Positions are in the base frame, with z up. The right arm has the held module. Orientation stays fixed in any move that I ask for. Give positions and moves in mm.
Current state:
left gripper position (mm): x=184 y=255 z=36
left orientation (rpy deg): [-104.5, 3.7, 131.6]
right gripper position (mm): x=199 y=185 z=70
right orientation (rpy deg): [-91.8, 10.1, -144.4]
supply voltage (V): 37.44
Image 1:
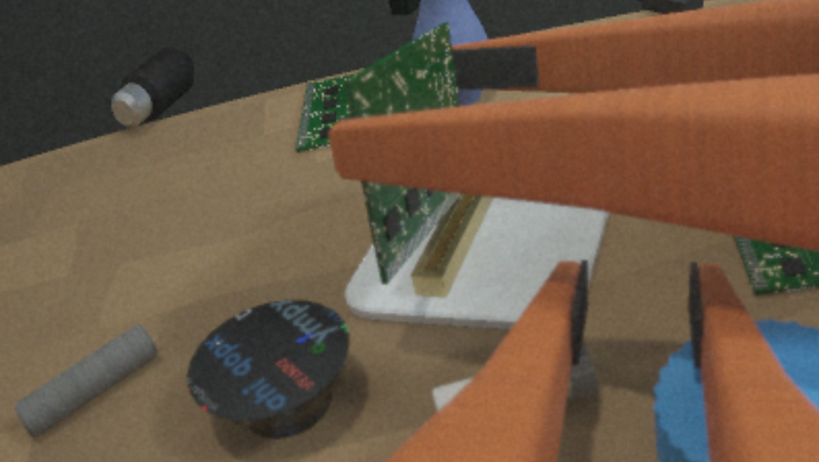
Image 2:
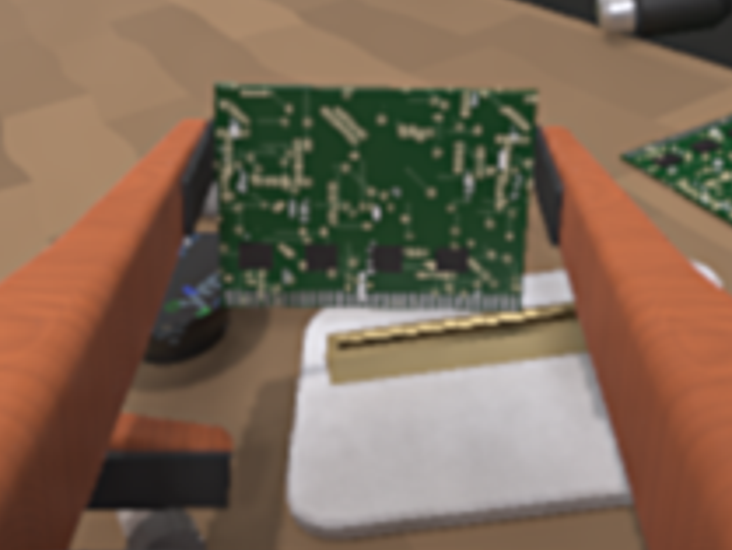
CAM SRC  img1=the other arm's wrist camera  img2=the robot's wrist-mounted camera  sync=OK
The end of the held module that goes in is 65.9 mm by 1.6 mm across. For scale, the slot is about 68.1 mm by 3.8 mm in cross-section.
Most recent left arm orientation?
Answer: [-104.5, 3.7, 131.6]
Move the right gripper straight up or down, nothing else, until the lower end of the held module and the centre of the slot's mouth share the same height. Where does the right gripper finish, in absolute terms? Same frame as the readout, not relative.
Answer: x=199 y=185 z=62
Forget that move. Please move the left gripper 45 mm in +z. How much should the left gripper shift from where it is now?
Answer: x=0 y=0 z=45
